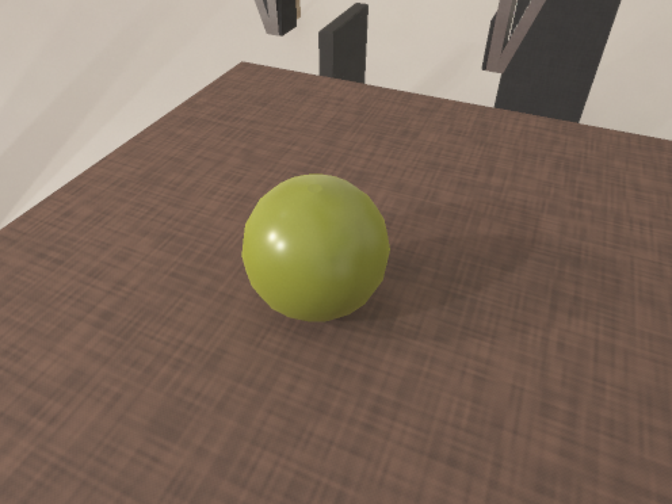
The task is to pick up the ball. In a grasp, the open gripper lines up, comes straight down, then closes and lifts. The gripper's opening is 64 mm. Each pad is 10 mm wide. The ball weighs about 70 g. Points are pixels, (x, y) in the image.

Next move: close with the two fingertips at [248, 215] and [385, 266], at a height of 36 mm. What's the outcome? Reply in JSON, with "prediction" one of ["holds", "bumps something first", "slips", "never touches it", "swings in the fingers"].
{"prediction": "holds"}
